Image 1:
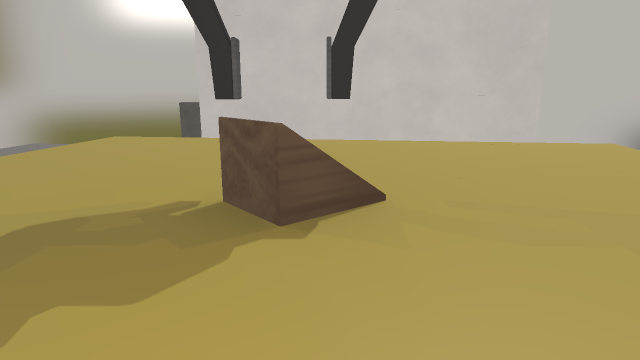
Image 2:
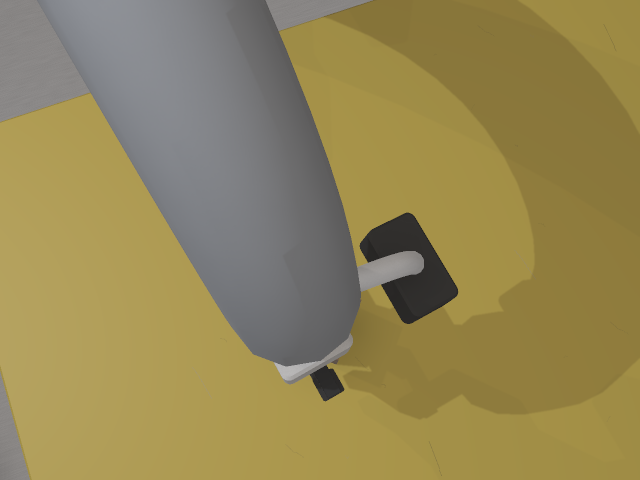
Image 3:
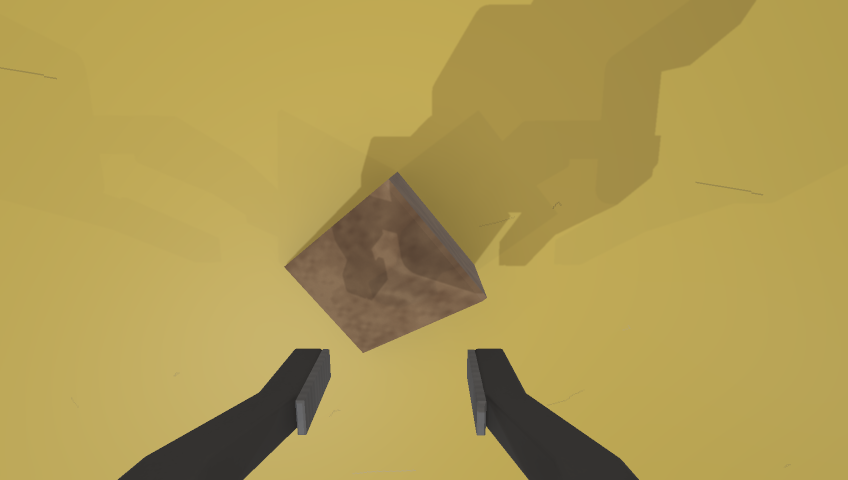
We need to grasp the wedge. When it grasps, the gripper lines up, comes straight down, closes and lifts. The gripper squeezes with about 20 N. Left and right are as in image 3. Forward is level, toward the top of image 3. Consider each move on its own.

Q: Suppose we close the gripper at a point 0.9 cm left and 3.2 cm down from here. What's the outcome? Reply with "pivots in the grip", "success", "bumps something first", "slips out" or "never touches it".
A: slips out

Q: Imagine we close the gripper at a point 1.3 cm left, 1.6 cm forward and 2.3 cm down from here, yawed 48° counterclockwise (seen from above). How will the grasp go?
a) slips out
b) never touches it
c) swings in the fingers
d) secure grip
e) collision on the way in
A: e

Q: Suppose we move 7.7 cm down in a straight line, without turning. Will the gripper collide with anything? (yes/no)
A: yes
